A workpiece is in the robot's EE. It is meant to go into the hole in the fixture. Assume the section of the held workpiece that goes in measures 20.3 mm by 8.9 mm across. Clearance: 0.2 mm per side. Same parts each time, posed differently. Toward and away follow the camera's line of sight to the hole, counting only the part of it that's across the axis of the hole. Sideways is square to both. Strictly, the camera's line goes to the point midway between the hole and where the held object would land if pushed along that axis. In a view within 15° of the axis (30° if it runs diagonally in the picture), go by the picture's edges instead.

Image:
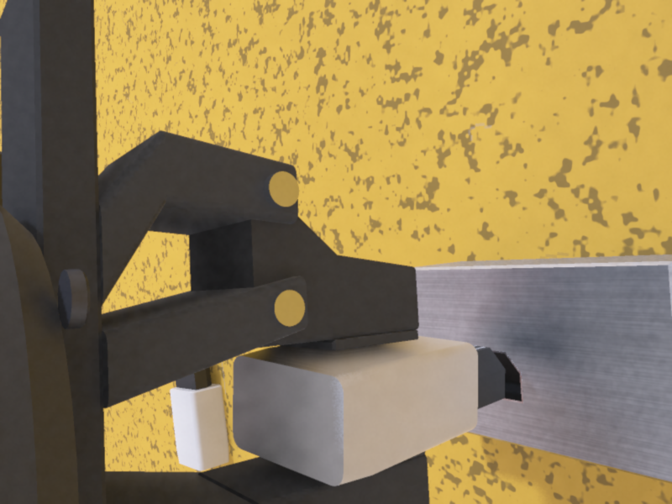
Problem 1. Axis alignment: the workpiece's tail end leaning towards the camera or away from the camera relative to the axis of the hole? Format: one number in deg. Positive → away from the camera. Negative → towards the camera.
-8
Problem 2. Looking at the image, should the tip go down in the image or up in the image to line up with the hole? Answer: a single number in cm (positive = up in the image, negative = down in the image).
-0.24
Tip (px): [457, 365]
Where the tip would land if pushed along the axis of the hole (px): [487, 356]

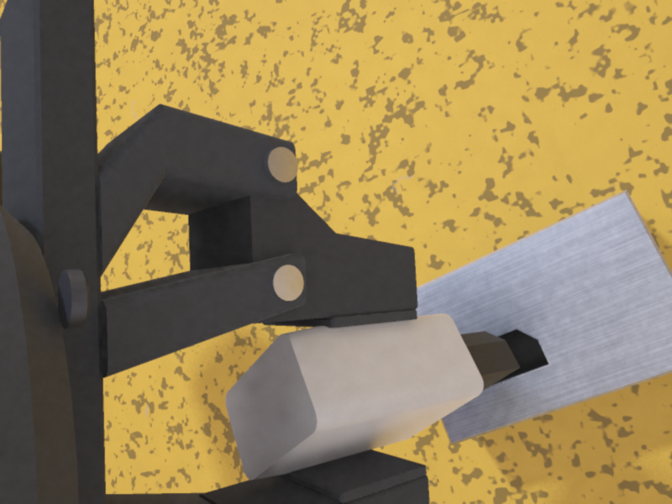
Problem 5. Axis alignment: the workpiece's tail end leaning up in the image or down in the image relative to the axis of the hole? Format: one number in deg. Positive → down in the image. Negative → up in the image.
3
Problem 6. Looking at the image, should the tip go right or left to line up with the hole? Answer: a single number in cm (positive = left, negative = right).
0.01
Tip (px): [471, 369]
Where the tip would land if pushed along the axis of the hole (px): [495, 360]

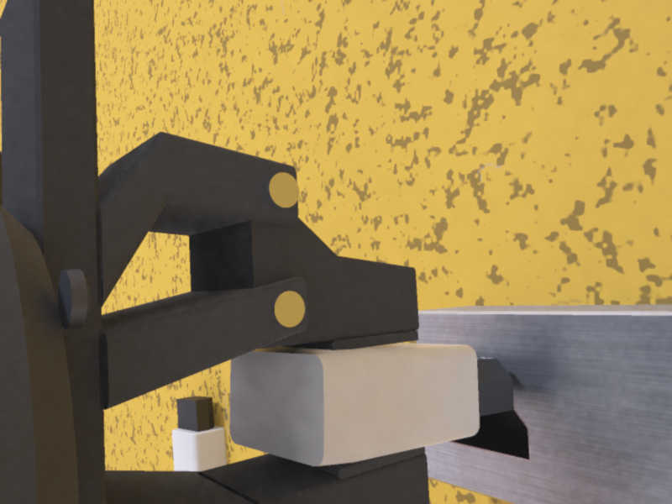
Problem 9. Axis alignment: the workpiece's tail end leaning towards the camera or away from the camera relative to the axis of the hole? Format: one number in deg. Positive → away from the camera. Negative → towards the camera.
-5
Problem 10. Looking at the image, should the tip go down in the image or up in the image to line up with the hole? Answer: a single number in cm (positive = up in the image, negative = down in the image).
-0.87
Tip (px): [466, 380]
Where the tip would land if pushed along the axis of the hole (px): [480, 377]

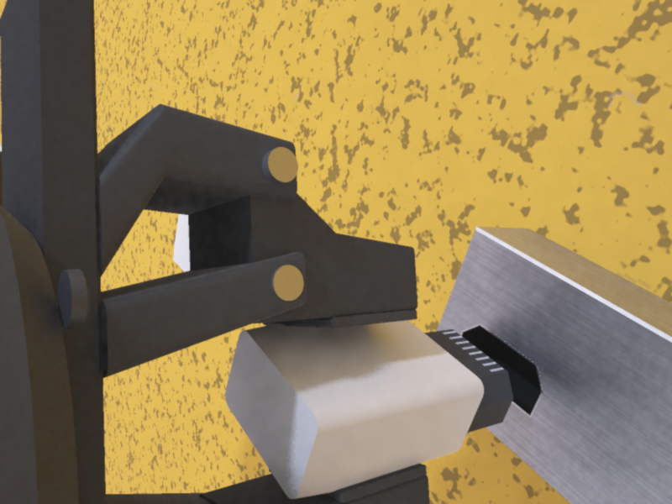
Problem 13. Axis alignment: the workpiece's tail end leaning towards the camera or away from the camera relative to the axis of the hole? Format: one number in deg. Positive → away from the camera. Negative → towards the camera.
0
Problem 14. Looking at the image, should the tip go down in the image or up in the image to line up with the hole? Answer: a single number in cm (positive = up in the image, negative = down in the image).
-0.01
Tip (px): [471, 368]
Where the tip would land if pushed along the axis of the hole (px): [497, 363]

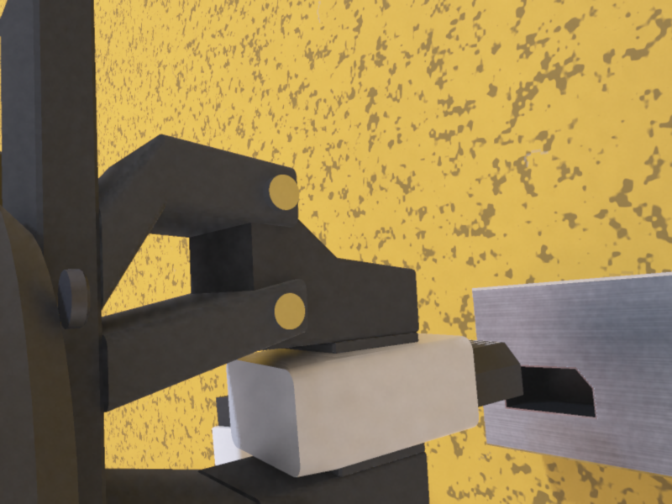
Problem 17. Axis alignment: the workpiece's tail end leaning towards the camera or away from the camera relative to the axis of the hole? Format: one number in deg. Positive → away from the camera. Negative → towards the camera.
5
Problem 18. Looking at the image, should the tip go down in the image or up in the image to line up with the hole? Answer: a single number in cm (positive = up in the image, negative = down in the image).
-0.76
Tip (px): [477, 363]
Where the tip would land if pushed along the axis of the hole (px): [541, 351]
